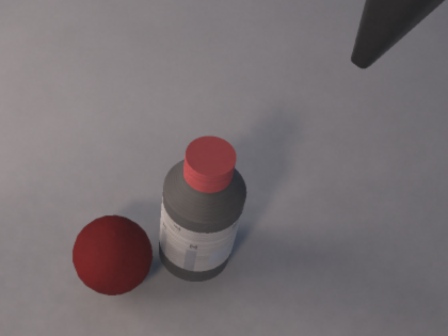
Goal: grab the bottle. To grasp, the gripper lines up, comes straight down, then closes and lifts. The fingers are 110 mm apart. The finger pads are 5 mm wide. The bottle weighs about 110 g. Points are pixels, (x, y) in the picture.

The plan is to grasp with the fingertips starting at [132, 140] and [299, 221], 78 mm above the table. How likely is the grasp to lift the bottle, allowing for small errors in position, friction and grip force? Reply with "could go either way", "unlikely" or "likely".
likely
